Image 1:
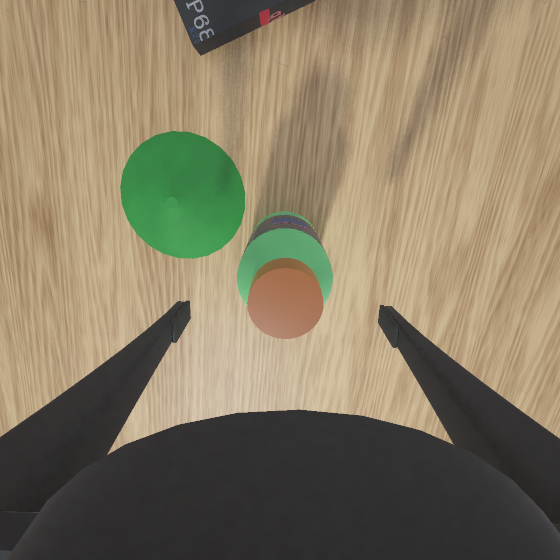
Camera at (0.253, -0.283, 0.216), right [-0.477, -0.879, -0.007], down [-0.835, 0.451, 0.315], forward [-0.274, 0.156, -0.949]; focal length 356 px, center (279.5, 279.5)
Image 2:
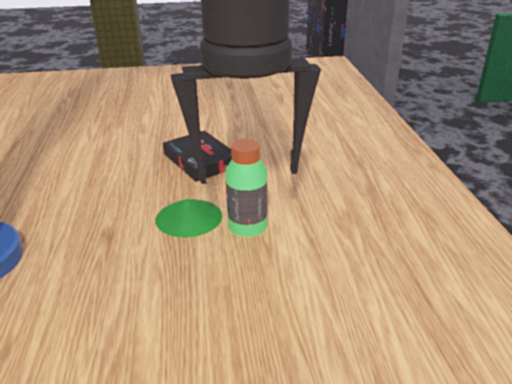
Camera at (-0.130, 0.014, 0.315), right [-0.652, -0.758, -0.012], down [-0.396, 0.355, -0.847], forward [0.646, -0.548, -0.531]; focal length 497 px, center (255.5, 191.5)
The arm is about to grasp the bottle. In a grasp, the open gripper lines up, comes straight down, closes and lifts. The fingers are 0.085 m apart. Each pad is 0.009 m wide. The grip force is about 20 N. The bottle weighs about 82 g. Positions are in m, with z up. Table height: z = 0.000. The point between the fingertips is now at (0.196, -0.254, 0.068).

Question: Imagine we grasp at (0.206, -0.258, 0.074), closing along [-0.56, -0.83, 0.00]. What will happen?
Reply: It's held firmly, and lifts cleanly.
